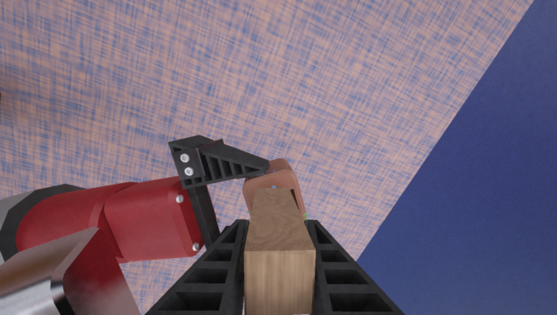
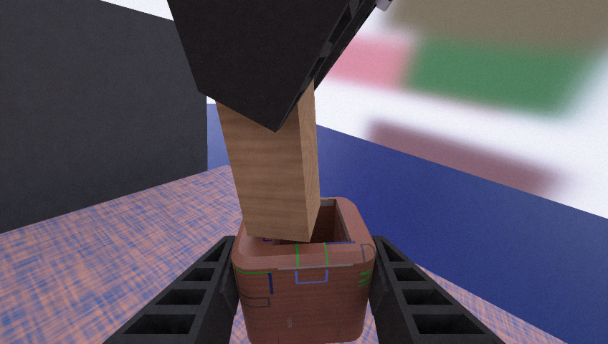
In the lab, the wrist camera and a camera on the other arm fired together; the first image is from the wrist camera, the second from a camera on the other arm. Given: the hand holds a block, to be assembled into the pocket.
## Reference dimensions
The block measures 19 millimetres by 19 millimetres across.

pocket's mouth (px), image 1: [279, 212]
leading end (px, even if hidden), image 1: [272, 203]
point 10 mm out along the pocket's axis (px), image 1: [281, 220]
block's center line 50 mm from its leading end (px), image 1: [277, 255]
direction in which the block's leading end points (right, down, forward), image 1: [-0.06, -0.12, 0.99]
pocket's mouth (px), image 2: [308, 218]
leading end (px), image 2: [287, 220]
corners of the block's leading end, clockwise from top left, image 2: [271, 204], [318, 207], [307, 242], [251, 236]
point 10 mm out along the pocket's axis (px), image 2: [308, 193]
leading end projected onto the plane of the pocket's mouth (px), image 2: [287, 224]
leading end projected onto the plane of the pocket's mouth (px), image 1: [272, 202]
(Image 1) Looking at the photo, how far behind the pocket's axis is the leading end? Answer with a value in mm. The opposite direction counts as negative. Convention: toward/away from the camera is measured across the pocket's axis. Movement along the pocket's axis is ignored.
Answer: -6.9
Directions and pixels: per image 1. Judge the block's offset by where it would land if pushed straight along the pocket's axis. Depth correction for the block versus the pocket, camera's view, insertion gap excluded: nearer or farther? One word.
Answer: farther
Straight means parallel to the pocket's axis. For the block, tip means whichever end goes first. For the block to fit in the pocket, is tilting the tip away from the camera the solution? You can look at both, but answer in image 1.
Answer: No
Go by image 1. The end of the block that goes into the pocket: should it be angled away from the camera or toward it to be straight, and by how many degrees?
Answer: Toward the camera, 4°
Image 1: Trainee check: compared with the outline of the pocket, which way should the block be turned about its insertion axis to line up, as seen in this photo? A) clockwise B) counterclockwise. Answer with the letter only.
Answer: B
